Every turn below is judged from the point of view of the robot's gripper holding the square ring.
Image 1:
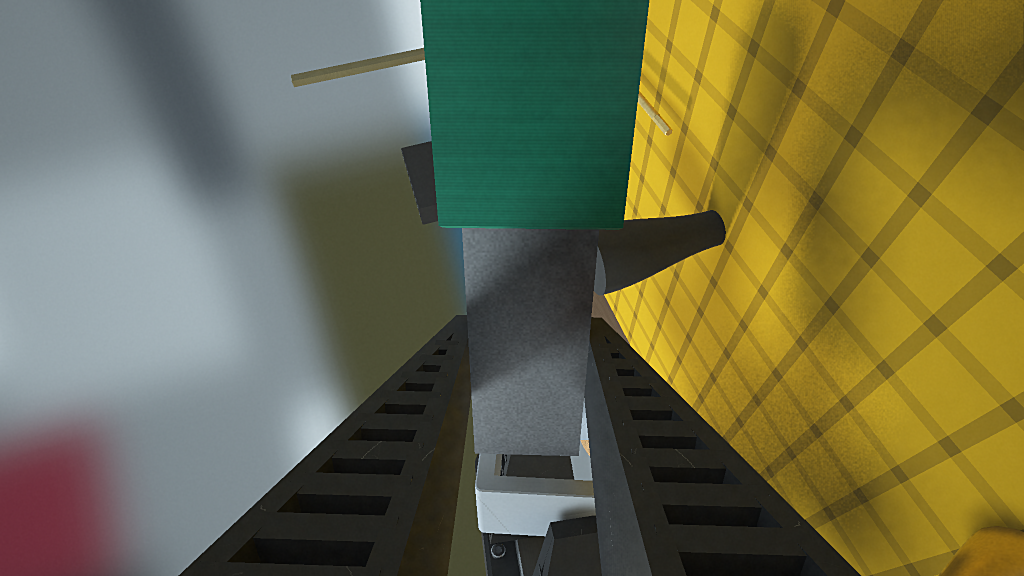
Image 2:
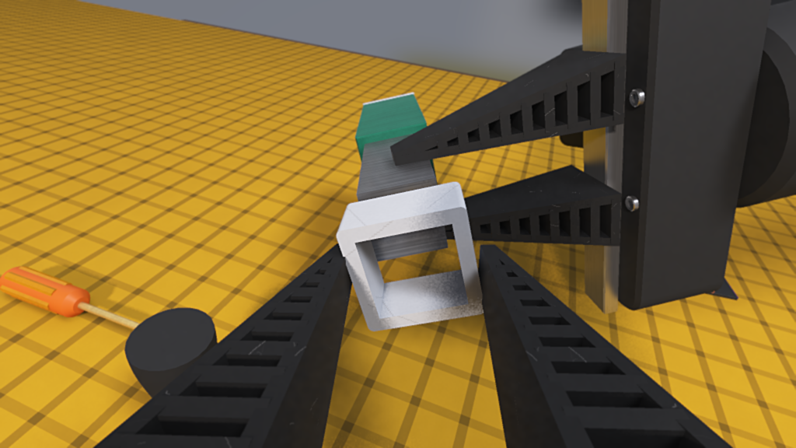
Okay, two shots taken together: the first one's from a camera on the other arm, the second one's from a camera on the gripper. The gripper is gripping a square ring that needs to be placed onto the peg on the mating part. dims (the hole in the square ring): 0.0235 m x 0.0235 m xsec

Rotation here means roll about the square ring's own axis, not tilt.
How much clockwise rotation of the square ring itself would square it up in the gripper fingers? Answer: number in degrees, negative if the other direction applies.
13
